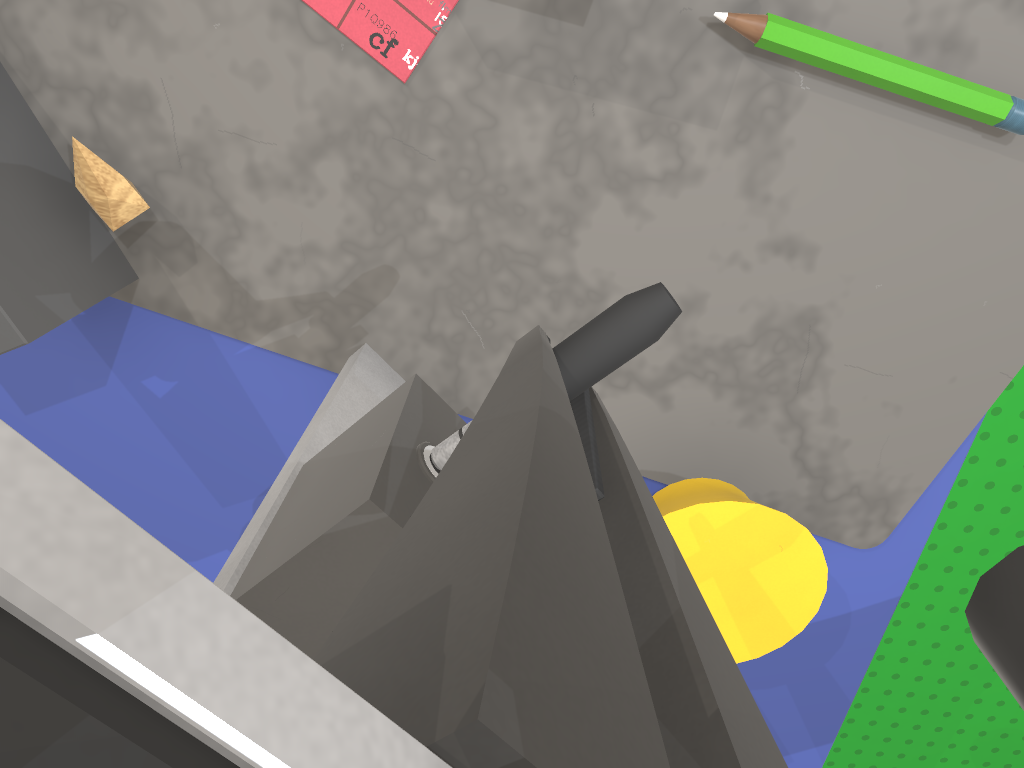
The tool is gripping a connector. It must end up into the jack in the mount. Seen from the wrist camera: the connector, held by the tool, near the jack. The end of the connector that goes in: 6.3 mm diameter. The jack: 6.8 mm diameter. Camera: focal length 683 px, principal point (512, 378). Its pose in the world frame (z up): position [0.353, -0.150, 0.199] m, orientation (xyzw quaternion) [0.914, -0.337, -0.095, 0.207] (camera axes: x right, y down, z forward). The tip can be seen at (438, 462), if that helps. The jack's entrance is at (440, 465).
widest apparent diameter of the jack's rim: 30 px
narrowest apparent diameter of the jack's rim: 14 px
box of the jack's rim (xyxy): [429, 452, 450, 478]
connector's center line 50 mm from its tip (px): (621, 332)
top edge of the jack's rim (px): (431, 453)
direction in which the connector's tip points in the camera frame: [-0.77, 0.56, 0.31]
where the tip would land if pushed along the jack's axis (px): (437, 462)
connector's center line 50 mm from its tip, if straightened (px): (618, 327)
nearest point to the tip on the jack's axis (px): (440, 464)
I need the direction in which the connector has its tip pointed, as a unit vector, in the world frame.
[-1.00, 0.02, 0.00]
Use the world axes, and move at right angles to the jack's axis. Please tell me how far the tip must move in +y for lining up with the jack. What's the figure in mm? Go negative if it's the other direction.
-0.9
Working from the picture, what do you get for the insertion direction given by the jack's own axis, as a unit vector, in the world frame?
[-1.00, 0.00, 0.00]
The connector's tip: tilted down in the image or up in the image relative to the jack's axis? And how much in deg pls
up, 1 deg
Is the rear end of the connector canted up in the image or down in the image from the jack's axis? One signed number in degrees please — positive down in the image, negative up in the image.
+1
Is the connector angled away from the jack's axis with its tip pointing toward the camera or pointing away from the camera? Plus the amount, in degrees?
0 deg
